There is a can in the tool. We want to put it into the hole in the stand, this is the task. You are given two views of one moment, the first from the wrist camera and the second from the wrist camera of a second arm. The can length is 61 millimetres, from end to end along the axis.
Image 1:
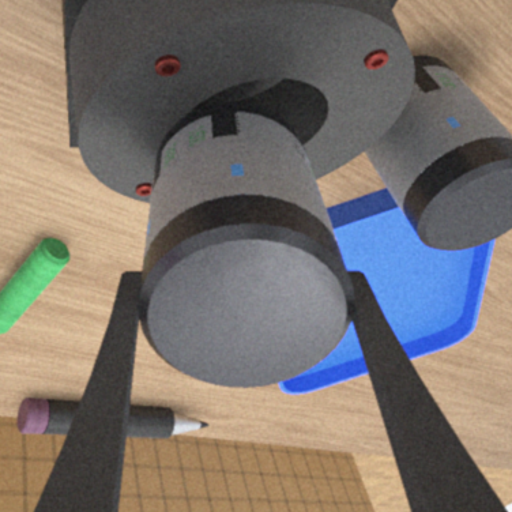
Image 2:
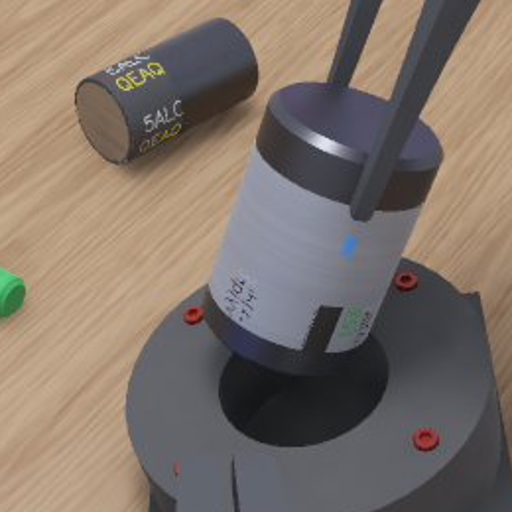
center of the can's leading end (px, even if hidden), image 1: (230, 169)
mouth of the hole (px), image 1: (252, 128)
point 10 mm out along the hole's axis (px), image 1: (259, 158)
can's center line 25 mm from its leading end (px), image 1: (235, 218)
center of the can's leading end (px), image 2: (278, 331)
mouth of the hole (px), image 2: (302, 378)
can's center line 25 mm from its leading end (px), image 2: (309, 249)
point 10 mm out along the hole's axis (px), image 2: (294, 352)
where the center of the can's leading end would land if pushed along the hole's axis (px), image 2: (286, 358)
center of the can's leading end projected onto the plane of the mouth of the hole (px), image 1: (222, 138)
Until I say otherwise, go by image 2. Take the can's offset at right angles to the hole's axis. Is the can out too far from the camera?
Yes
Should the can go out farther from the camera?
No
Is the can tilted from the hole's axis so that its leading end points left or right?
left
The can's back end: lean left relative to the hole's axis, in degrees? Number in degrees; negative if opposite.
-32
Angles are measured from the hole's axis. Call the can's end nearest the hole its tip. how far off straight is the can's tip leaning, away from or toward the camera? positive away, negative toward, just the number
-9°
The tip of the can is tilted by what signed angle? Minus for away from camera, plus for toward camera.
+9°
